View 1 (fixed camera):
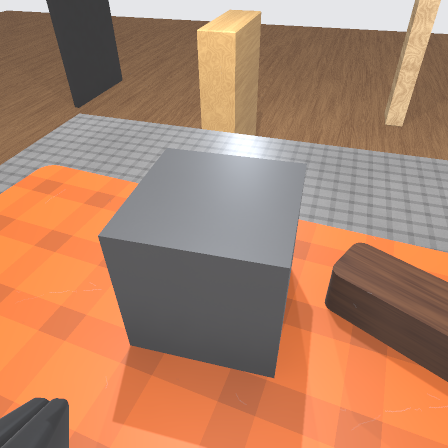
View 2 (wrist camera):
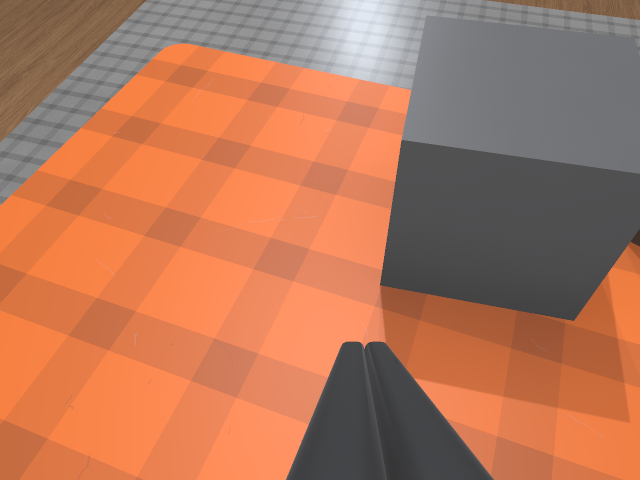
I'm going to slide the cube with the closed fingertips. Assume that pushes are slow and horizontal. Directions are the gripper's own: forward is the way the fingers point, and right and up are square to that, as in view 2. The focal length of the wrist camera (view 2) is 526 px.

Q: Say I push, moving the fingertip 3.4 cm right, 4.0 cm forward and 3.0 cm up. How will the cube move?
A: It slides along with almost no turn.
